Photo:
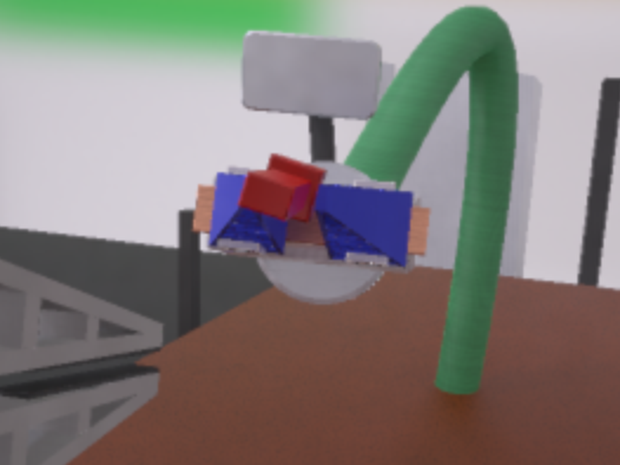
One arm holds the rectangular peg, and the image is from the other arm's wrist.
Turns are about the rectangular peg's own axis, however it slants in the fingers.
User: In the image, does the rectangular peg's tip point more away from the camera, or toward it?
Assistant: toward
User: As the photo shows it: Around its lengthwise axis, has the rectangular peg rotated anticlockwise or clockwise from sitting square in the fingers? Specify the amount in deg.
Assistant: 12° clockwise
